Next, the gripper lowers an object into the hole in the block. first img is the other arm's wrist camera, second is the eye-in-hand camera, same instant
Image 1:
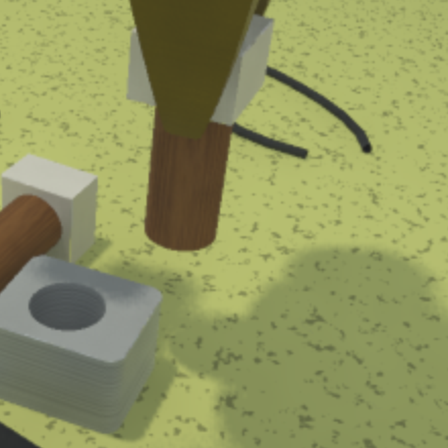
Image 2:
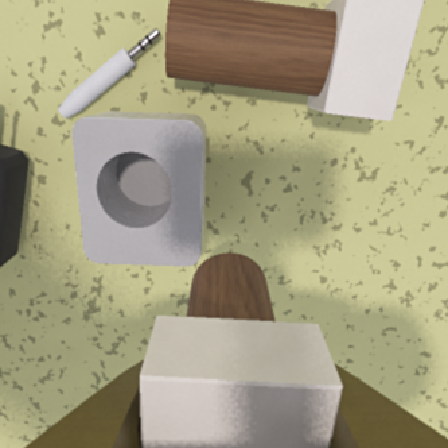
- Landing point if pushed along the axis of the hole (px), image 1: [174, 274]
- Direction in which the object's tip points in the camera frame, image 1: [-0.09, 0.80, 0.60]
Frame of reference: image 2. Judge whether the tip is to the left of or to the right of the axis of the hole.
Right
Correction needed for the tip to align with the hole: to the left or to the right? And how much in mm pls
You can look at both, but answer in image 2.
Left, 40 mm
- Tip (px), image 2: [229, 288]
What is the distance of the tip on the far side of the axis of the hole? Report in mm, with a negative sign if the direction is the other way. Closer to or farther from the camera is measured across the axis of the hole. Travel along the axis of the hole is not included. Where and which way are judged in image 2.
18
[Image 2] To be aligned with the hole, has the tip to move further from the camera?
No
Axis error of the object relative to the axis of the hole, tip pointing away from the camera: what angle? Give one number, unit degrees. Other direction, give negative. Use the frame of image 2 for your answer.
0
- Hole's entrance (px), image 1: [67, 305]
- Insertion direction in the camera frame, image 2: [0.02, -0.43, 0.90]
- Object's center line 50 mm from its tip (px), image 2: [231, 375]
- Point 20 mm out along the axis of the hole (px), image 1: [69, 259]
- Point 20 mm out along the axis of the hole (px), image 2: [122, 205]
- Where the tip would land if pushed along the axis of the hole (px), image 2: [228, 267]
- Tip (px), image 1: [180, 230]
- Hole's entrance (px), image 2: [134, 191]
